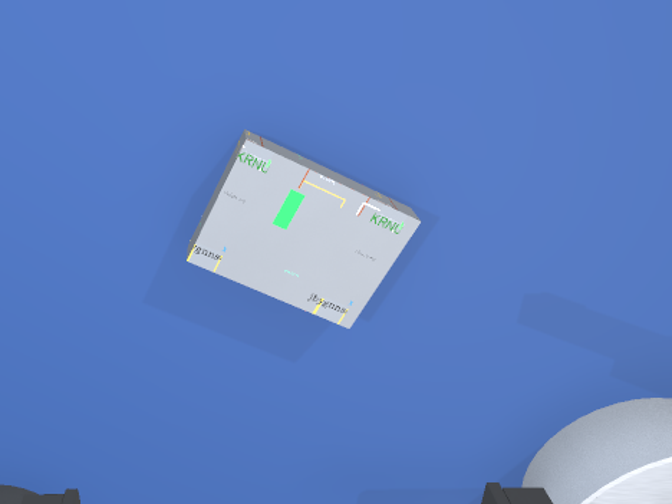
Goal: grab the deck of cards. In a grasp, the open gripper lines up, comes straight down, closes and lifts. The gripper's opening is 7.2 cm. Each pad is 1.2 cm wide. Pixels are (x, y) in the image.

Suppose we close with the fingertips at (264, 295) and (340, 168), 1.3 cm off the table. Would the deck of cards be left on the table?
No.
